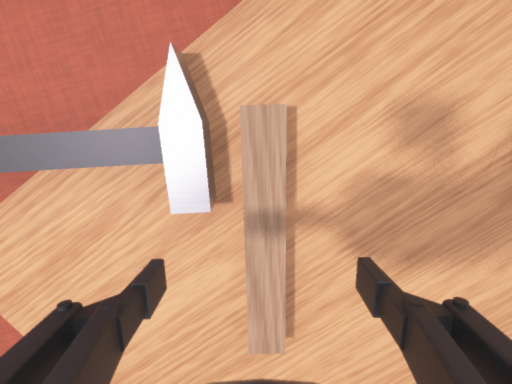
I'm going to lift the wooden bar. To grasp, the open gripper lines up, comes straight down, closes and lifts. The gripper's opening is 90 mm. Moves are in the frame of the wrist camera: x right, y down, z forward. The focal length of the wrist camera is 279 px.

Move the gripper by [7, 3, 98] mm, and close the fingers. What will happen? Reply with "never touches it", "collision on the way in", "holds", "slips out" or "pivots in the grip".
holds

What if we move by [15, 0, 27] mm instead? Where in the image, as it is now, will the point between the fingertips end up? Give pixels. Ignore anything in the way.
[286, 259]

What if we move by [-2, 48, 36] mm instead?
[255, 335]

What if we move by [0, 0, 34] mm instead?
[259, 256]

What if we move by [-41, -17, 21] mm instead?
[185, 230]
